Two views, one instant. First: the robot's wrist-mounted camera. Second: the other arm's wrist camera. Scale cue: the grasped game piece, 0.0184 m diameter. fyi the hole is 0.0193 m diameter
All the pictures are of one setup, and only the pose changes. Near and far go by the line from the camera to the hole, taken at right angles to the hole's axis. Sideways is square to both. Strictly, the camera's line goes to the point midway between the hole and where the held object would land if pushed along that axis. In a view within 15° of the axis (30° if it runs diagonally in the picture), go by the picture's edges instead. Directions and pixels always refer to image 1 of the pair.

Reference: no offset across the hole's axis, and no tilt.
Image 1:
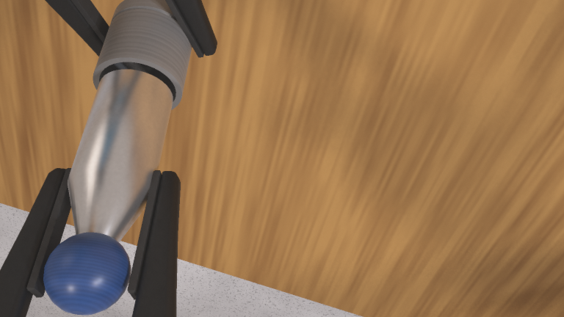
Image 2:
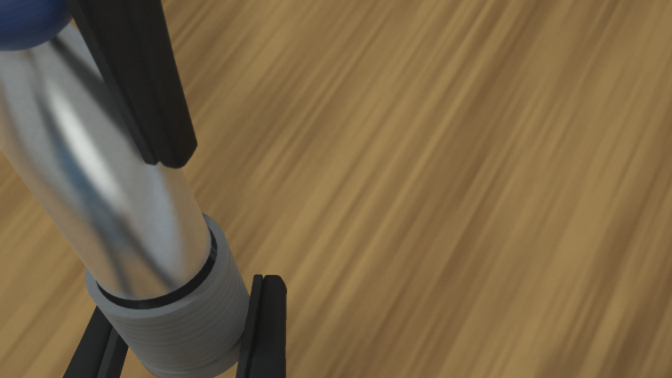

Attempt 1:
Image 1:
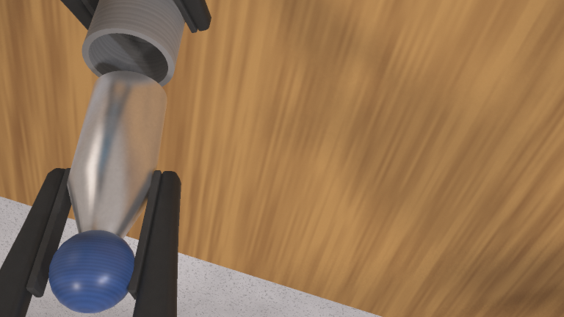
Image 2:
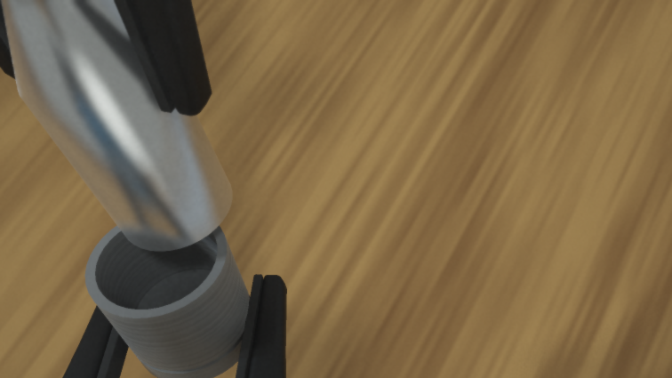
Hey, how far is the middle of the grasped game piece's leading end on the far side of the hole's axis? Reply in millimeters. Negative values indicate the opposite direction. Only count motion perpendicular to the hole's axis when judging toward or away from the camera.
7.6
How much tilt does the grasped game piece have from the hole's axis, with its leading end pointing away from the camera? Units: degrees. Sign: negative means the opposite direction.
4
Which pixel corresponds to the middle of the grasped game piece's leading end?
(130, 94)
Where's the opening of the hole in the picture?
(128, 61)
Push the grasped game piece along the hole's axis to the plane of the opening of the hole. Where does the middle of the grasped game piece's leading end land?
(134, 83)

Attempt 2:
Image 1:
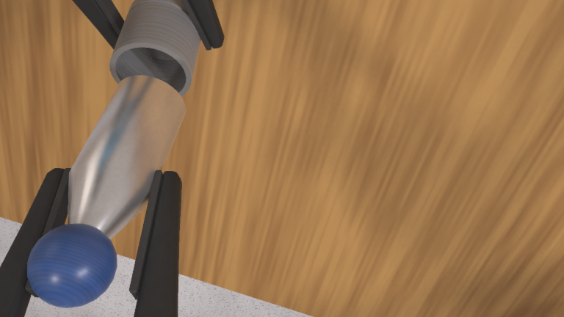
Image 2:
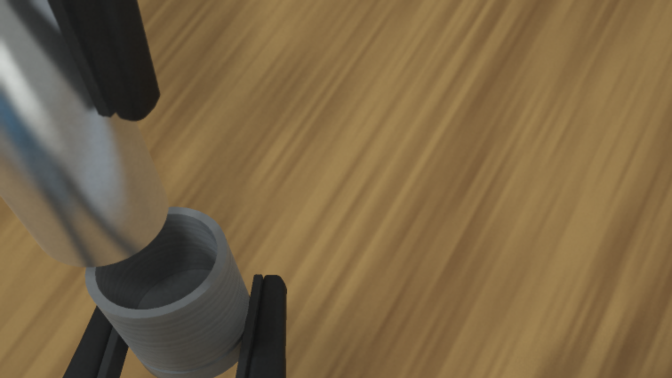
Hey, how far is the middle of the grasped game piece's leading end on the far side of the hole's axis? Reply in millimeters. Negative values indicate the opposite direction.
-2.9
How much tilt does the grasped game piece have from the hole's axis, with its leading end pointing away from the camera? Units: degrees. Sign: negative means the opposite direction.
0
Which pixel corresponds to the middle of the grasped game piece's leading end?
(151, 101)
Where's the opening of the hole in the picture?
(151, 74)
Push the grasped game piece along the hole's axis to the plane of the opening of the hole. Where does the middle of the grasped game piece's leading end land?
(160, 69)

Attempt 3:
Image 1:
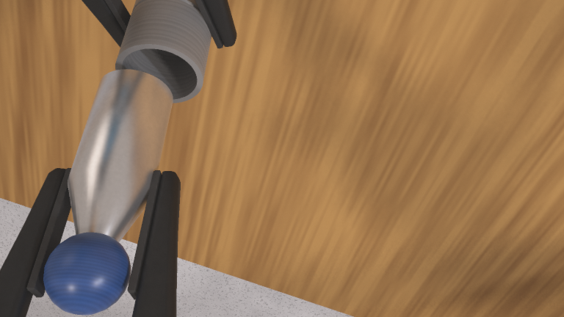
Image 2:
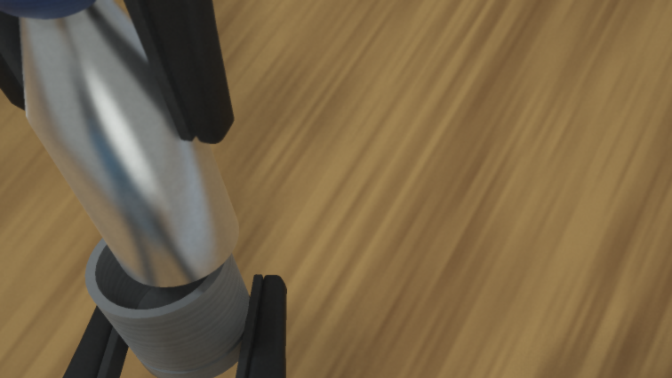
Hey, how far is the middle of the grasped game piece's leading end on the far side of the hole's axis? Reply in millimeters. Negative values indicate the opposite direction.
3.1
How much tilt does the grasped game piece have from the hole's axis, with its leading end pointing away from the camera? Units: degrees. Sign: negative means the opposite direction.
0
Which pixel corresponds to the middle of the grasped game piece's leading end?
(137, 92)
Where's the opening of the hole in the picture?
(159, 75)
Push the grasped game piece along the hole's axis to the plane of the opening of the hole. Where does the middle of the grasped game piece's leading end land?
(141, 78)

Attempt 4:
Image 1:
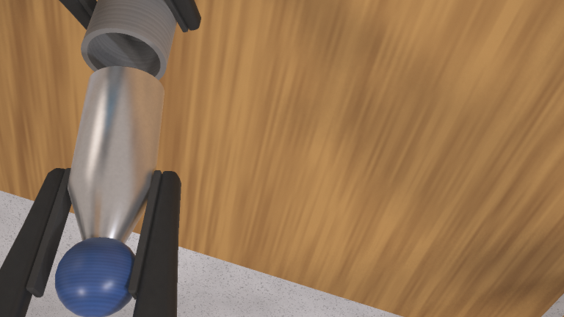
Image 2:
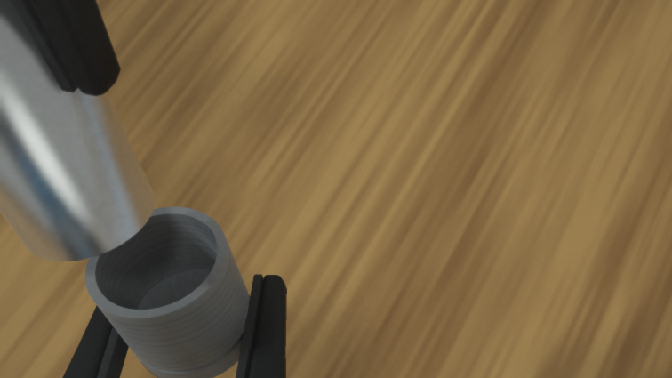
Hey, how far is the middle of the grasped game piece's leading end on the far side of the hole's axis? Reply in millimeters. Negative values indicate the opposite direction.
-4.5
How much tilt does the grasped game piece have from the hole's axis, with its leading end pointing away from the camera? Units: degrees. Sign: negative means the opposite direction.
-3
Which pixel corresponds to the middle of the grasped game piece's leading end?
(127, 87)
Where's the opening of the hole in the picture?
(124, 59)
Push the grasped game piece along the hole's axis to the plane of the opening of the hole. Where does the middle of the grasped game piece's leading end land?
(137, 51)

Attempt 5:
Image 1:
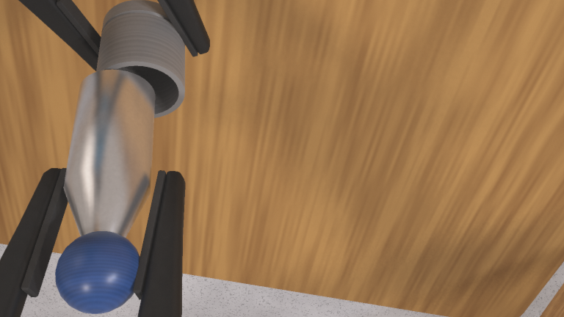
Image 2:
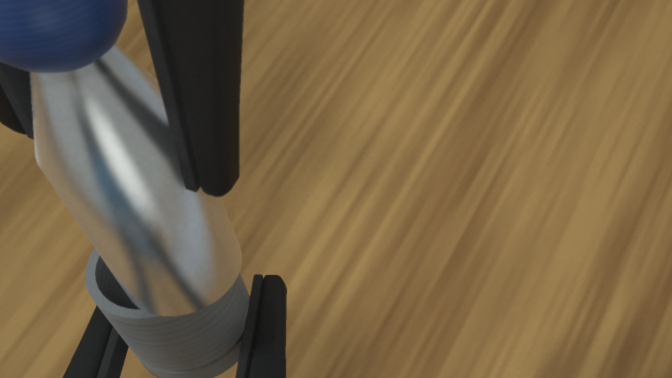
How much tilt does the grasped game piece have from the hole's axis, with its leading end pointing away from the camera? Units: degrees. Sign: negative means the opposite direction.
0
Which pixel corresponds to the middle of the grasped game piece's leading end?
(118, 93)
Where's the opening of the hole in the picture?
(140, 91)
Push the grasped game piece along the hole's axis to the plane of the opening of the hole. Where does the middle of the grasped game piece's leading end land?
(118, 92)
